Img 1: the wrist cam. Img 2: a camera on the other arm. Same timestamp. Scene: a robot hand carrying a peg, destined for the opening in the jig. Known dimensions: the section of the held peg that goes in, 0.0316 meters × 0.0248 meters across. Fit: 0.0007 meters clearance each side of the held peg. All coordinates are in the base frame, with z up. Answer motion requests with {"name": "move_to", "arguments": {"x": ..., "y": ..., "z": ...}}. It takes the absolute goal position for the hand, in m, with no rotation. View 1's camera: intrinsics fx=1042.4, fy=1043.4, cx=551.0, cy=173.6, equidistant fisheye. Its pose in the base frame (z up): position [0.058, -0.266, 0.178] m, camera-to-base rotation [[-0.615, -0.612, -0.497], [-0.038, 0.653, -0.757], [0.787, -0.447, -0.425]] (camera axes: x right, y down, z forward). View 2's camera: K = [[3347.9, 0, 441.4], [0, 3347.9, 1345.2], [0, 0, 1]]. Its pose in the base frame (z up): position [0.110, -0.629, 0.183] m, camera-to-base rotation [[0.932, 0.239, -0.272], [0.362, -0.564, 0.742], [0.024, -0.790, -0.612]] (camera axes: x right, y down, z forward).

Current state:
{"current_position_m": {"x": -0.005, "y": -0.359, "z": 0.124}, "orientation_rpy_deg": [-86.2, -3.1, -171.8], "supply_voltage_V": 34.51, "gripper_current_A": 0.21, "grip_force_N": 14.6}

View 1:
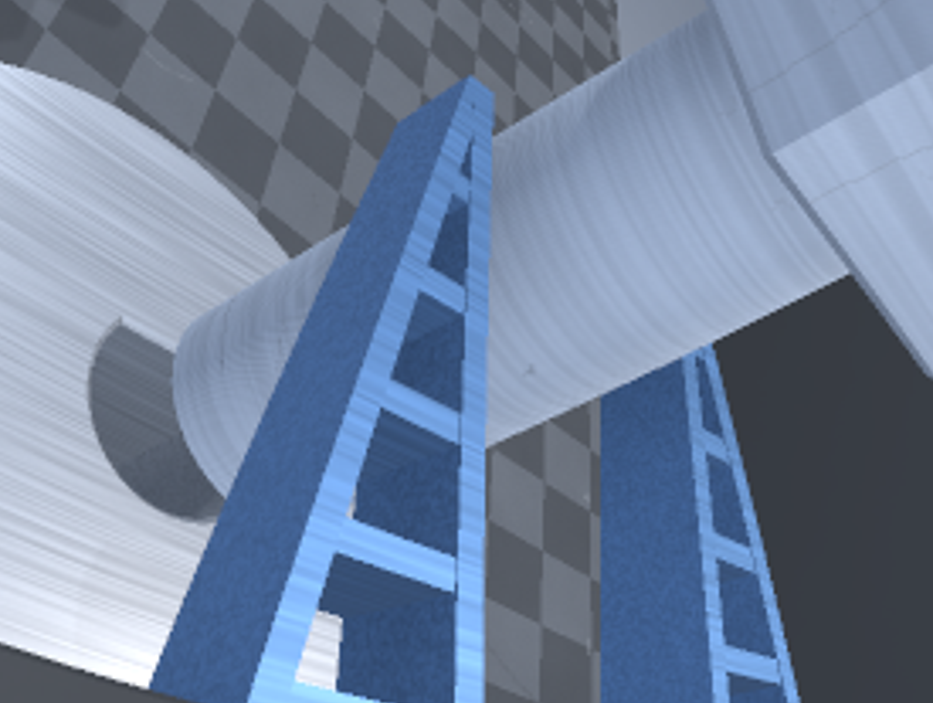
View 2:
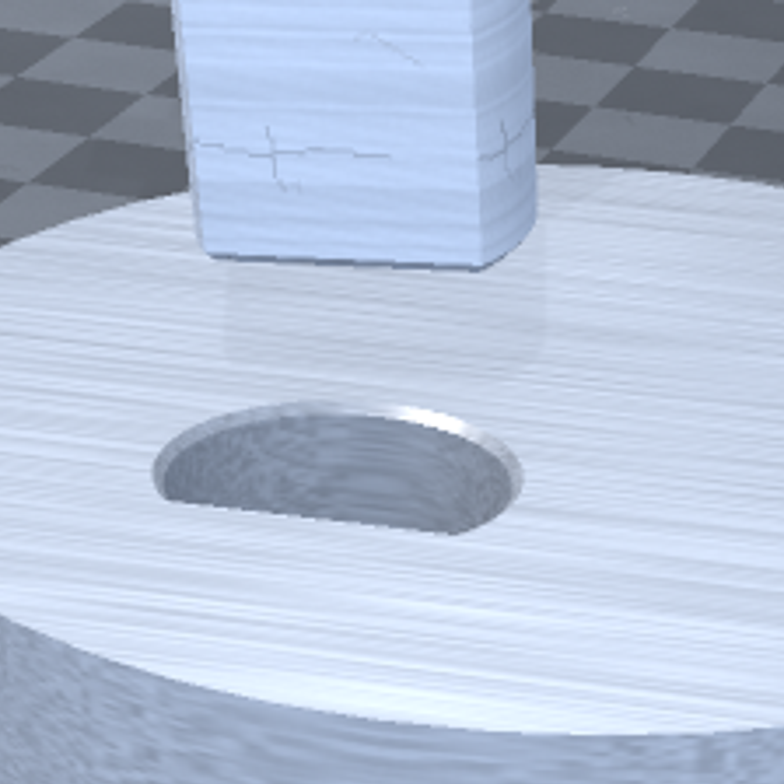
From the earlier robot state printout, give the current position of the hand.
{"x": -0.005, "y": -0.359, "z": 0.124}
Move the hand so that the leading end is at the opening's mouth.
{"name": "move_to", "arguments": {"x": -0.004, "y": -0.367, "z": 0.104}}
